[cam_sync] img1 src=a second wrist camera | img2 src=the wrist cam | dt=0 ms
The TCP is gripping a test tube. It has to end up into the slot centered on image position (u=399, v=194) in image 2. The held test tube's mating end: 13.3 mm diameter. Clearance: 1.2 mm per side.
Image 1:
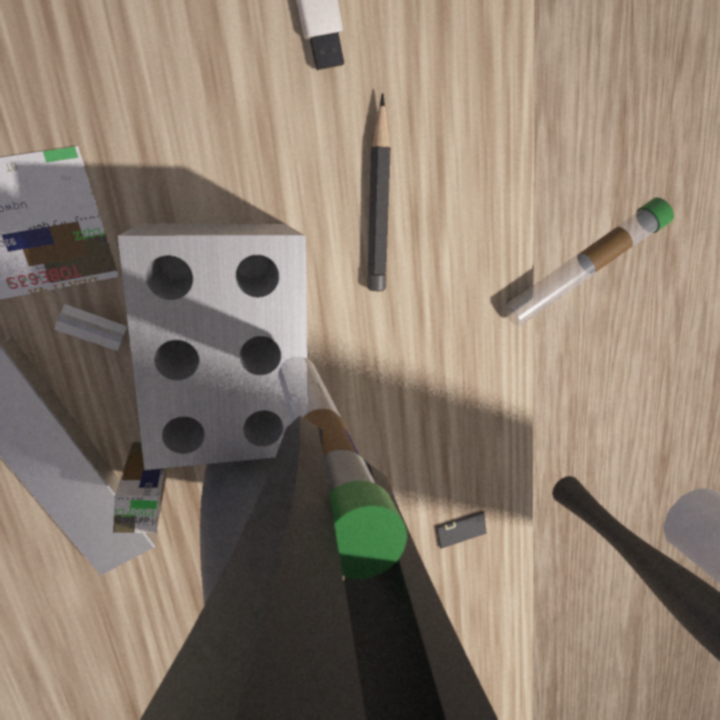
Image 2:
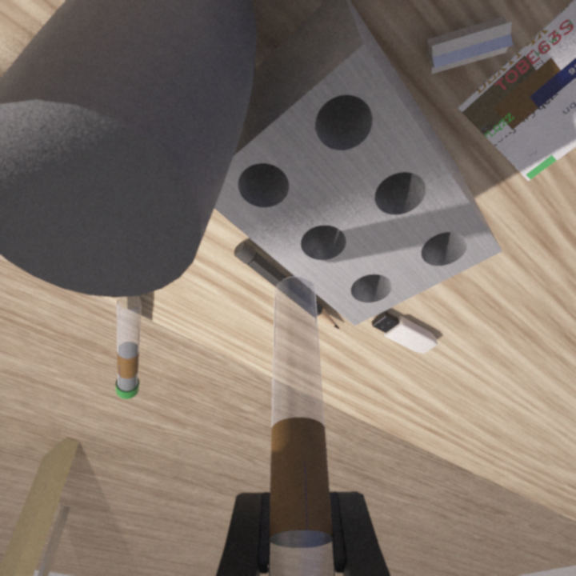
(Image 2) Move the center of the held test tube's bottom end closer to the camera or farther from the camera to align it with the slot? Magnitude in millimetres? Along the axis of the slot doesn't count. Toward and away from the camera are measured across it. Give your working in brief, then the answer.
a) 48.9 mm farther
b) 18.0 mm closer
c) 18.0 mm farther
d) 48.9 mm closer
Image 2: leading end at (294, 289), slot at (399, 194)
Image 1: leading end at (296, 373), slot at (177, 360)
Let g be the gap along the axis, d the offset away from image 2's camera, and s the offset to the right in image 2
s ≈ -37.3 mm
In image 2 it looks 17.1 mm out along the axis: 0.59 g + 0.79 d + 0.18 s = 17.1
In image 1 it looks -4.3 mm out along the axis: 0.31 g - 0.93 d - 0.2 s = -4.3
Solving: g = 16.2 mm, d = 18.0 mm
Answer: b
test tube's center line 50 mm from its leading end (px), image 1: (321, 433)
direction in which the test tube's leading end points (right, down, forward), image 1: [-0.24, -0.30, 0.92]
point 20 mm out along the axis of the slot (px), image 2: (413, 235)
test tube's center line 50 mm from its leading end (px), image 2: (298, 435)
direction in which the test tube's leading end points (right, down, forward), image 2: [-0.01, -0.72, 0.70]
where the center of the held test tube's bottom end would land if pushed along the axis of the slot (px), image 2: (294, 256)
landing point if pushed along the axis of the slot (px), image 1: (291, 359)

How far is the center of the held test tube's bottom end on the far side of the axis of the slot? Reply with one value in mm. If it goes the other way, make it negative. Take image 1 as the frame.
3.6

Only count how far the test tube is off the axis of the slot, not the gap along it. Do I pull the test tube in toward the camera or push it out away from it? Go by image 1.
Pull it in toward the camera, 3.6 mm.

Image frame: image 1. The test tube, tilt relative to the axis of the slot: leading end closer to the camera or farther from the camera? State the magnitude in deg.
0 degrees
